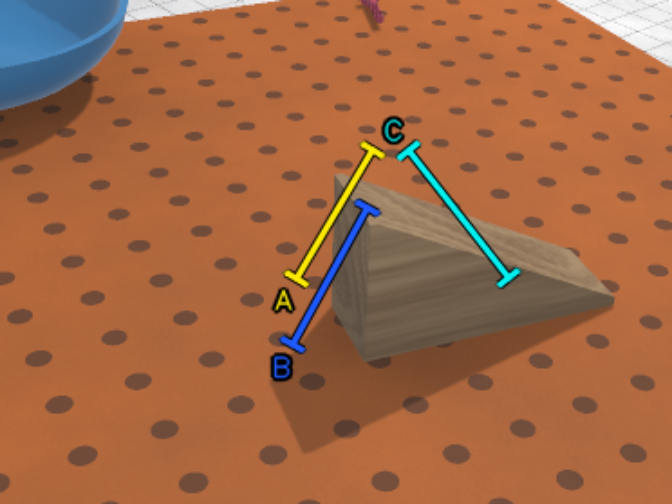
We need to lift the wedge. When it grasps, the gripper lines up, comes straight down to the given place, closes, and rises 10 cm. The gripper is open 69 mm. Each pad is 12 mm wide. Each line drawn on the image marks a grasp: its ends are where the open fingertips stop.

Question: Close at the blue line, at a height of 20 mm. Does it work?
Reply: No.
